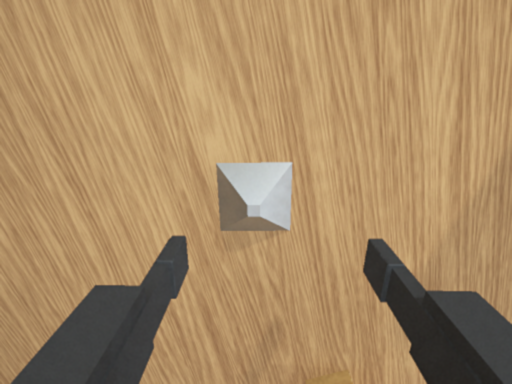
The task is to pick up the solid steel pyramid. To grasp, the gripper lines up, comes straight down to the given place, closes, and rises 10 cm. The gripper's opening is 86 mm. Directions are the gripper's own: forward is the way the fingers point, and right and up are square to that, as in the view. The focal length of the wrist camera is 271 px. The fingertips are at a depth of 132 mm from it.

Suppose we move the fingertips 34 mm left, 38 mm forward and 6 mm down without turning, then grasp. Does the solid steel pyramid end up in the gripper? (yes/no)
no

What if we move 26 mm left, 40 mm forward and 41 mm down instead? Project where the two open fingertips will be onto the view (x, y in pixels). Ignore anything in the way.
[168, 271] and [295, 273]
